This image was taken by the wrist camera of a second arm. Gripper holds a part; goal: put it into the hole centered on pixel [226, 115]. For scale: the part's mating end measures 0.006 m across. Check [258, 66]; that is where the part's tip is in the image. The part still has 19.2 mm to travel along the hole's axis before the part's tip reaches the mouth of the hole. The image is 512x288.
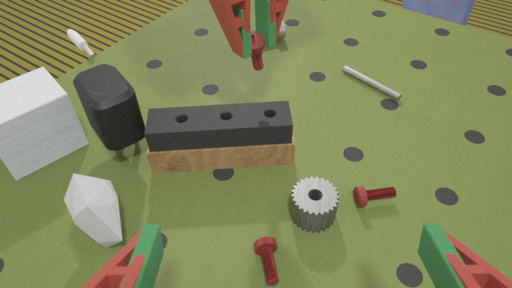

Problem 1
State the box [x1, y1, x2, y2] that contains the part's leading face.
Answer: [253, 63, 263, 71]
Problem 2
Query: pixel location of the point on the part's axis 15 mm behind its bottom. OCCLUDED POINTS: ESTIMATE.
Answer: [255, 49]
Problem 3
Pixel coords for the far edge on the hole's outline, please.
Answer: [226, 112]
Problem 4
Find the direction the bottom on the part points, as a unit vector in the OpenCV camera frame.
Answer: [0.13, 0.48, 0.87]
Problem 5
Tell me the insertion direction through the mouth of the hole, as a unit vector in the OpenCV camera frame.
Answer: [0.01, 0.70, 0.72]
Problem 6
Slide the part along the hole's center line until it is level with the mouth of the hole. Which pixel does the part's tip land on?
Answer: [258, 93]
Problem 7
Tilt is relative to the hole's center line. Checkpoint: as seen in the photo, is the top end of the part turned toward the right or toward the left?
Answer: left
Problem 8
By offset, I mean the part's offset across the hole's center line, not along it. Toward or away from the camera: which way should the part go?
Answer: Toward the camera
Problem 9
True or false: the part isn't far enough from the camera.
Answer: False
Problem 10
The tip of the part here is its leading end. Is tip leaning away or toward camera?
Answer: away
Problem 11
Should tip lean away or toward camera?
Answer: toward
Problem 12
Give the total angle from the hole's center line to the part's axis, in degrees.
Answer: 17
